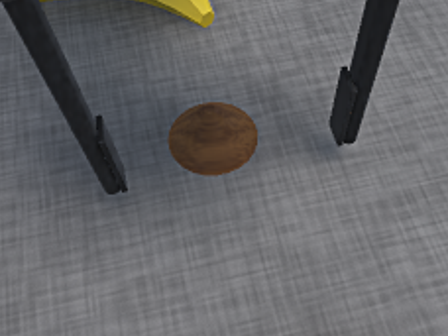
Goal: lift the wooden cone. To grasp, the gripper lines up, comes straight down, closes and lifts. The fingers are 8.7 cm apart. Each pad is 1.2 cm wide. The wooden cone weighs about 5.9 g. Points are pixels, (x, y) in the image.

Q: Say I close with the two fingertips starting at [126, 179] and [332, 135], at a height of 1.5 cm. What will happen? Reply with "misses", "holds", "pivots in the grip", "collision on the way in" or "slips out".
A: misses
